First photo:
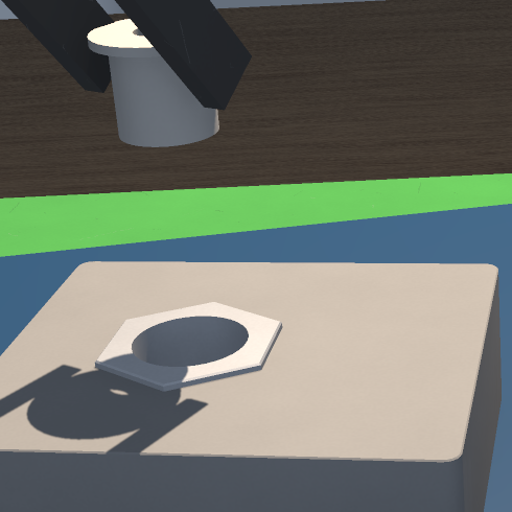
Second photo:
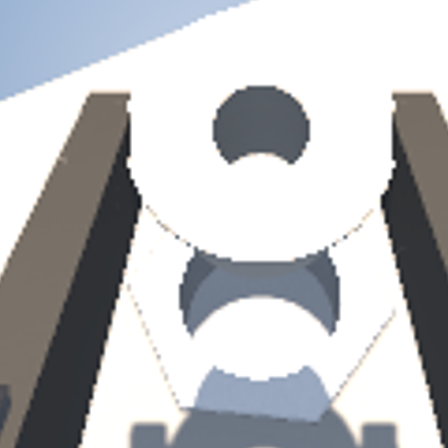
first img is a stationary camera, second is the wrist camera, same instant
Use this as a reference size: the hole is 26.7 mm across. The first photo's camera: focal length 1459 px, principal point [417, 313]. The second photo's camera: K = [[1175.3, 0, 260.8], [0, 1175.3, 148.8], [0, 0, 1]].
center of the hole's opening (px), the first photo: [190, 340]
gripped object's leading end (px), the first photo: [169, 131]
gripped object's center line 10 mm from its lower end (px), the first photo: [164, 86]
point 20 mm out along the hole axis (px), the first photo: [180, 259]
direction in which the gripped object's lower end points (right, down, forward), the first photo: [0.04, 0.91, 0.42]
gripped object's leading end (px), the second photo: [260, 193]
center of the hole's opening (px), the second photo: [260, 295]
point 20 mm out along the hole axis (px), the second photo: [260, 265]
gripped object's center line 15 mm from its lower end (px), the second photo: [261, 152]
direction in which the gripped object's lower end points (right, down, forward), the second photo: [0.00, 0.34, 0.94]
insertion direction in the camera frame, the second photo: [0.00, 0.34, 0.94]
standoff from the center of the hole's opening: 49.4 mm
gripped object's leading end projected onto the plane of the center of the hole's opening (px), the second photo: [260, 286]
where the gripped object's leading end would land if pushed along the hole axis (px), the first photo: [194, 337]
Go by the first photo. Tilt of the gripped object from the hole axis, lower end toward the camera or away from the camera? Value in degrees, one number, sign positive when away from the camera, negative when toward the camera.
0
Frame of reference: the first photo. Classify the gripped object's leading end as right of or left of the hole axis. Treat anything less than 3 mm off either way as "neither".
neither
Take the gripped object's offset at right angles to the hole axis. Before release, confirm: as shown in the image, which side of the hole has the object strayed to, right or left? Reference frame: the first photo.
Right
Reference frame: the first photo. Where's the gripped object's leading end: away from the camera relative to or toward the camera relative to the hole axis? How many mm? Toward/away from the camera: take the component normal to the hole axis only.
1.2 mm away
